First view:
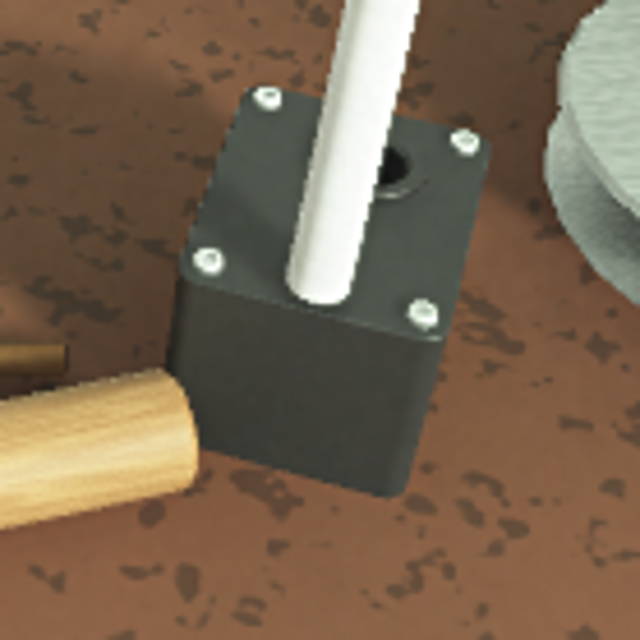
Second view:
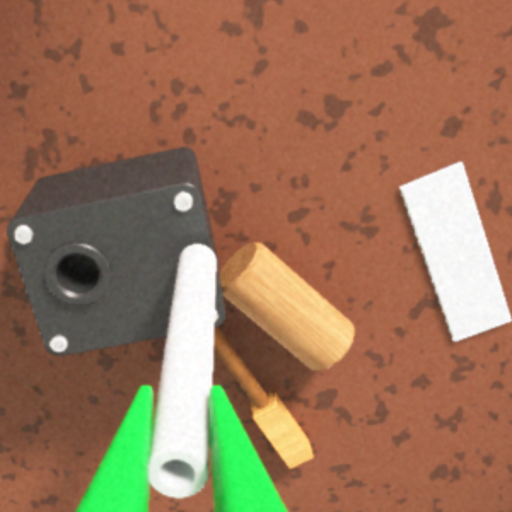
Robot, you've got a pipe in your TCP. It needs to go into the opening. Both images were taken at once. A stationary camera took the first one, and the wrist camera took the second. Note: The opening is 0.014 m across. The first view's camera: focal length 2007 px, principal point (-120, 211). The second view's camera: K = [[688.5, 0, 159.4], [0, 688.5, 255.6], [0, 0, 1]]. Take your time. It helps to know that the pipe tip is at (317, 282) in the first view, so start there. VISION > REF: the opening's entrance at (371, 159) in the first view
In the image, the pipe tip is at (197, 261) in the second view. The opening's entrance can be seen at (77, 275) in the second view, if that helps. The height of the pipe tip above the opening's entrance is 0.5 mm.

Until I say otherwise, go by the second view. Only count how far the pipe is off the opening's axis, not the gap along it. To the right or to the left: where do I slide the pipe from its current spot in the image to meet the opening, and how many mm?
To the left, 37.5 mm
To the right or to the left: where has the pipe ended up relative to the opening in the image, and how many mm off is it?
To the right, 37.5 mm
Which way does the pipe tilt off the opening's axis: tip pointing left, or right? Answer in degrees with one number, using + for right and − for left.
4
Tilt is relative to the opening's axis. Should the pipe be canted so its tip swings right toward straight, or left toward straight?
Left
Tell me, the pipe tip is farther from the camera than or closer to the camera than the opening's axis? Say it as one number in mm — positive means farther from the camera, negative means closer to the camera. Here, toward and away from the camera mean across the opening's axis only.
-10.8
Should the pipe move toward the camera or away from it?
away
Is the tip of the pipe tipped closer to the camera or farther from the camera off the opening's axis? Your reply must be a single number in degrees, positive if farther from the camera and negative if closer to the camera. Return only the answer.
-1
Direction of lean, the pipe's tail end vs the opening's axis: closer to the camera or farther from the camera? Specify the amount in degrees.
farther, 1 degree
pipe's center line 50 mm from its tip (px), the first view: (367, 66)
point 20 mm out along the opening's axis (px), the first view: (388, 82)
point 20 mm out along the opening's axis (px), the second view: (68, 303)
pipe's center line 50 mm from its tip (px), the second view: (189, 340)
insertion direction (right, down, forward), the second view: [0.03, -0.39, 0.92]
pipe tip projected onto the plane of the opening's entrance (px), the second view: (197, 261)
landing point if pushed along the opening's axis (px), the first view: (317, 284)
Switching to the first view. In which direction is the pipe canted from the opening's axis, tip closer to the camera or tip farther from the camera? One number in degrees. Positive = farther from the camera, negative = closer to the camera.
-3
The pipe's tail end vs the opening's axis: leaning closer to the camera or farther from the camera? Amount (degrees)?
farther, 3 degrees
